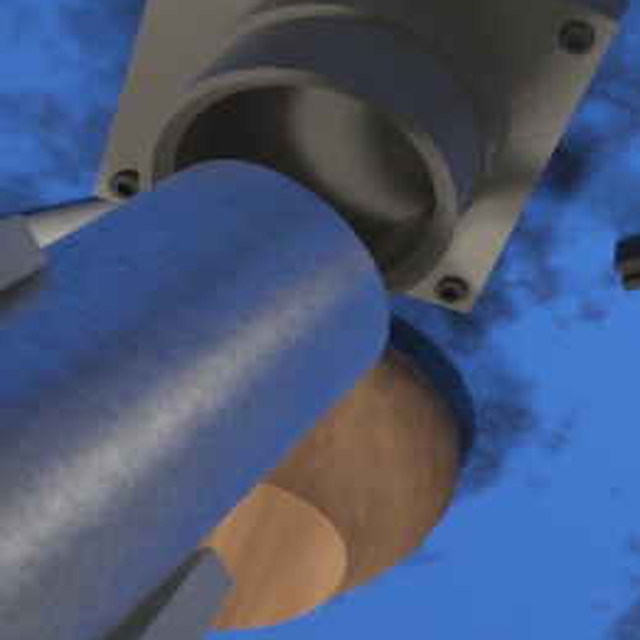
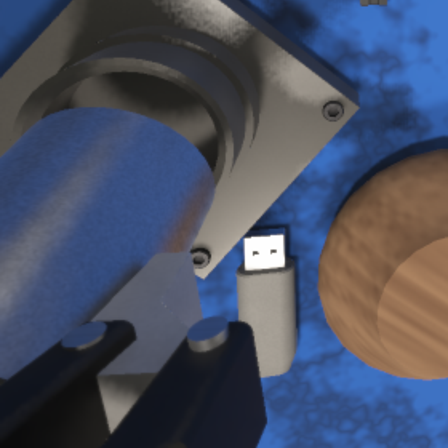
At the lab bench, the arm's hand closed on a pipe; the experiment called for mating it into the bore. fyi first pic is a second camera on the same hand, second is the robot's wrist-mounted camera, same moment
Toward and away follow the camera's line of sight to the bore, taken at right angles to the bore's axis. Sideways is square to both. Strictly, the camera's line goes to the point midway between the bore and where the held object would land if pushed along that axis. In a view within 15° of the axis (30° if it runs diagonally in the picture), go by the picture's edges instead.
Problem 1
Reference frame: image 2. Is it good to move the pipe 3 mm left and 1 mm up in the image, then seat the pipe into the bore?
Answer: Not yet. Tilt the pipe's back end 10° right and 17° up in the image, pivoting on its leading end. Then make that move, and push it straight in.
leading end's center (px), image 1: (270, 278)
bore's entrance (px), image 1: (303, 199)
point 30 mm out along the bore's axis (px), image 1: (205, 348)
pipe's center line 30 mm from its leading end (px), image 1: (49, 447)
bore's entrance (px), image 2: (128, 151)
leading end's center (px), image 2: (120, 178)
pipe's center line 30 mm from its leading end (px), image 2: (29, 308)
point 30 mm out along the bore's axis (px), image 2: (67, 215)
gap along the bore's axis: 14 mm
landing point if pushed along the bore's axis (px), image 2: (143, 152)
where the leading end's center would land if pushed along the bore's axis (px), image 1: (309, 215)
